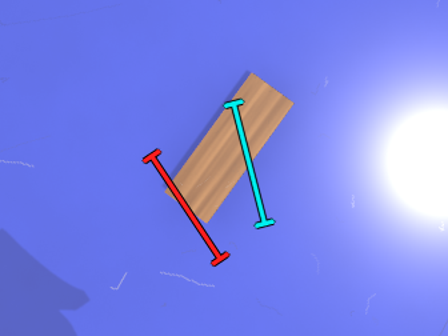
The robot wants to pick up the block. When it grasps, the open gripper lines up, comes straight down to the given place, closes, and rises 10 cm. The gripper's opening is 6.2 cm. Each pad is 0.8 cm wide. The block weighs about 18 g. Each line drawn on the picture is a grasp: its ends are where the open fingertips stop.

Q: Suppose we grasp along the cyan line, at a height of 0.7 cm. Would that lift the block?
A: No
